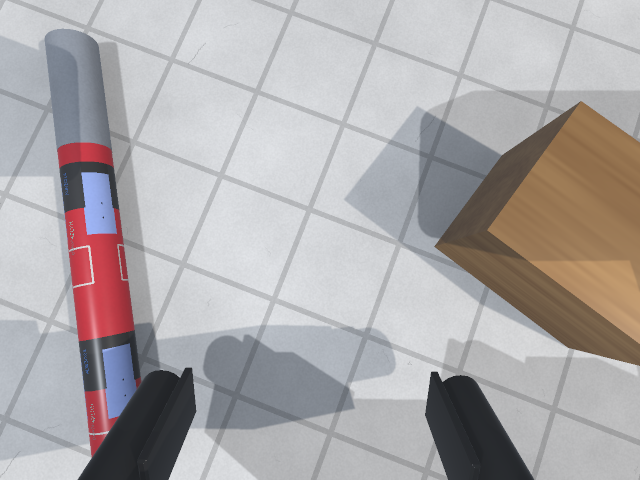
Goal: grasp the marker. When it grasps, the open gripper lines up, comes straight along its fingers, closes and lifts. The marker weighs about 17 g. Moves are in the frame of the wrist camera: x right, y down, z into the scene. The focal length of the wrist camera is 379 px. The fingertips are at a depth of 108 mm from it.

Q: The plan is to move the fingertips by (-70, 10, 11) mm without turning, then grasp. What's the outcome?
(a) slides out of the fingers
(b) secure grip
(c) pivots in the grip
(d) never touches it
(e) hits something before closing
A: b
